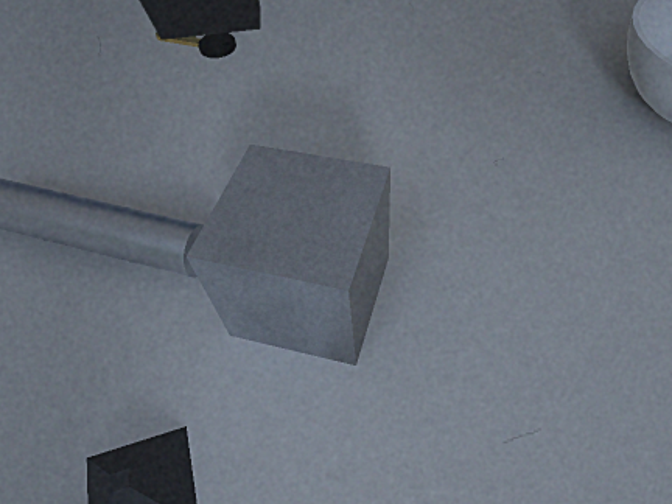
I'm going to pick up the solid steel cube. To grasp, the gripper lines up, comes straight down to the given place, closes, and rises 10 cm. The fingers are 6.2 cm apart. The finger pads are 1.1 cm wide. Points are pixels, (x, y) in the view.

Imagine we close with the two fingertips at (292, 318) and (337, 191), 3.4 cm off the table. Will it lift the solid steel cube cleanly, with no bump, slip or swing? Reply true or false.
true
